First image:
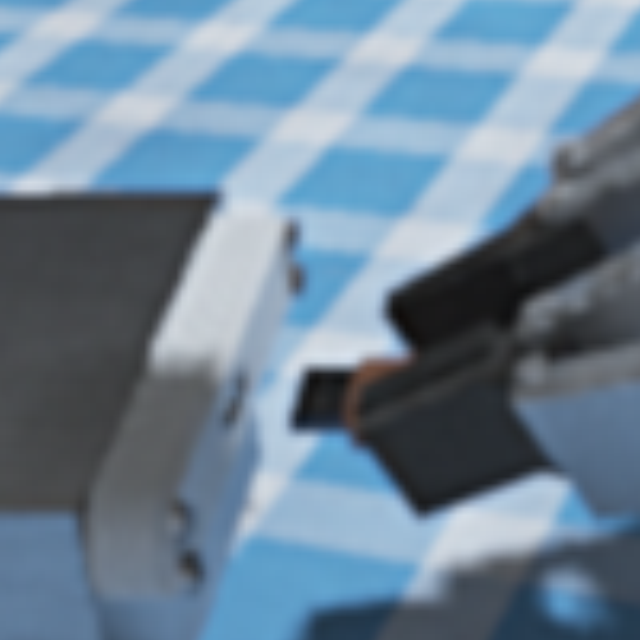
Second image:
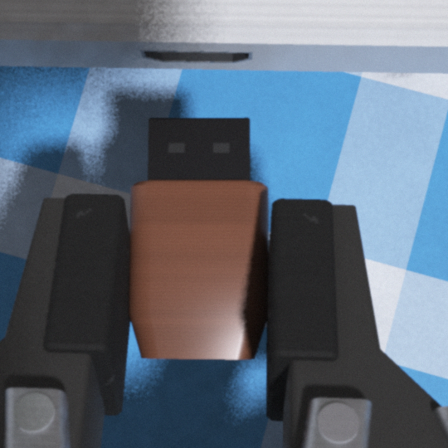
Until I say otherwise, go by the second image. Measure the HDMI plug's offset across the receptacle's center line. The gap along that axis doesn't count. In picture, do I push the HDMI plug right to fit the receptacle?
No
